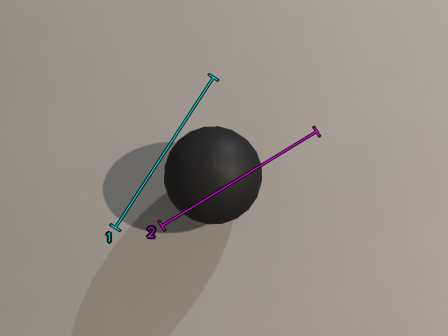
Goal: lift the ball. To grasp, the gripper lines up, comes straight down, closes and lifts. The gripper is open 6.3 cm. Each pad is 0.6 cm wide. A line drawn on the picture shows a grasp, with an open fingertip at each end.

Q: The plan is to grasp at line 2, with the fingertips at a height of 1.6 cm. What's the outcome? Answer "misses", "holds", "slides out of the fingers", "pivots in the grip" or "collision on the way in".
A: holds
